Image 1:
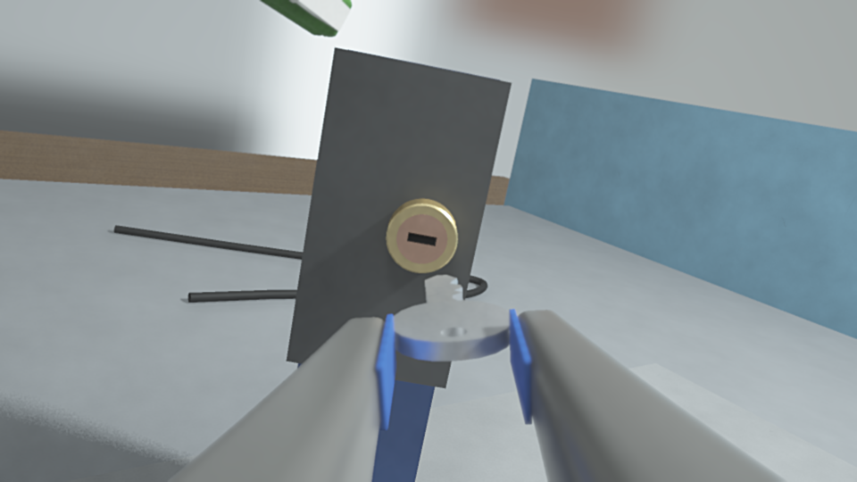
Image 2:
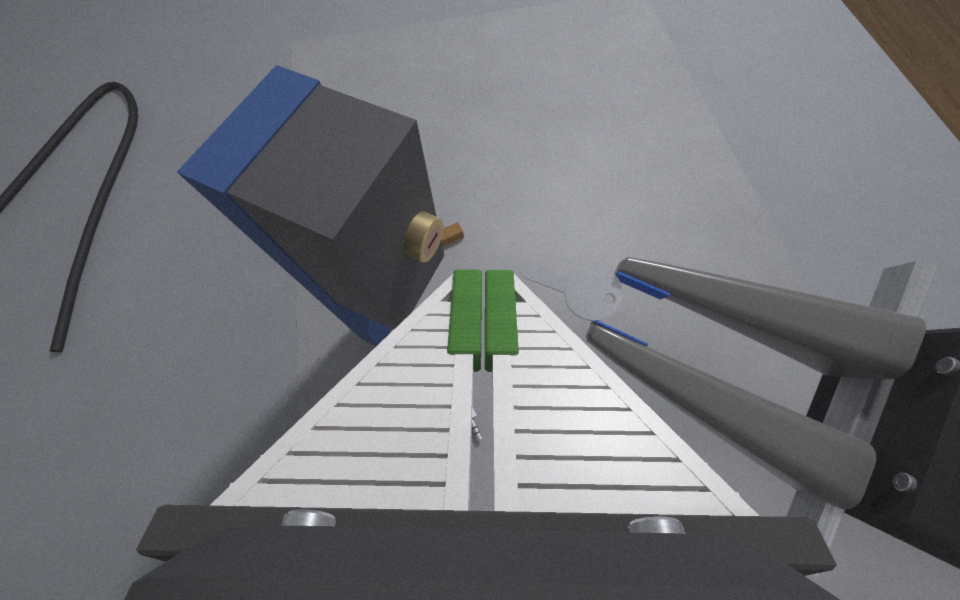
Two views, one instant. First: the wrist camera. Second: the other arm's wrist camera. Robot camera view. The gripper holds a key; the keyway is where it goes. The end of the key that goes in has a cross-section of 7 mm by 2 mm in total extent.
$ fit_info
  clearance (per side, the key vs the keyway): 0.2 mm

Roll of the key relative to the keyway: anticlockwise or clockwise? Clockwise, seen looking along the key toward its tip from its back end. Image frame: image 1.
anticlockwise

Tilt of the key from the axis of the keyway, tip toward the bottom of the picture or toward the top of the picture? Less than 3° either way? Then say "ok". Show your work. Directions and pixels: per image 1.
Tip at (441, 280)
30 mm back along its center line: (452, 331)
If it were straight, that would be at (446, 336)
The difference has a component of 4.3 px toward the top of the picture
At about 5.9 px/mm, that's 4.3 / 5.9 = 0.7 mm
Its back end leans asin(0.7 / 30) = 1° that way, so its tip points toward the bottom of the picture
Answer: ok

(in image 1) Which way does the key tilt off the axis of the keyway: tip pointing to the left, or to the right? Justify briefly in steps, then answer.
Tip at (441, 280)
30 mm back along its center line: (452, 331)
If it were straight, that would be at (446, 336)
The difference has a component of 5.8 px to the right
At about 6.29 px/mm, that's 5.8 / 6.29 = 0.9 mm
Its back end leans asin(0.9 / 30) = 2° that way, so its tip points to the left
Answer: left

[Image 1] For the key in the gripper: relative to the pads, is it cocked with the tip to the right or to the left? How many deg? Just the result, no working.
3° left

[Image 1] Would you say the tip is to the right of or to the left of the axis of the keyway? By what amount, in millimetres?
4.2 mm right

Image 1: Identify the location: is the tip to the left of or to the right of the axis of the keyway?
right
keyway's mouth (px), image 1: (422, 239)
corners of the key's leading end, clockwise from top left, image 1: (436, 275), (446, 274), (447, 284), (436, 285)
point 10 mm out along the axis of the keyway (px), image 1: (421, 249)
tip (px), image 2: (519, 265)
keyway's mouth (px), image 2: (432, 241)
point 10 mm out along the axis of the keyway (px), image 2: (455, 250)
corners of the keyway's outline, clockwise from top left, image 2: (436, 231), (437, 235), (428, 250), (427, 247)
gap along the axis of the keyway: 34.4 mm
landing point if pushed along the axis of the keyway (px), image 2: (437, 231)
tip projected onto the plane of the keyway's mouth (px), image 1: (438, 239)

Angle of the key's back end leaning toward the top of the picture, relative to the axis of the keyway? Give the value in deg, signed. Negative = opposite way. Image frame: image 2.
+2

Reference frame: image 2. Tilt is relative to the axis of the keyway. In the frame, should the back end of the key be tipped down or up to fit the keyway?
down
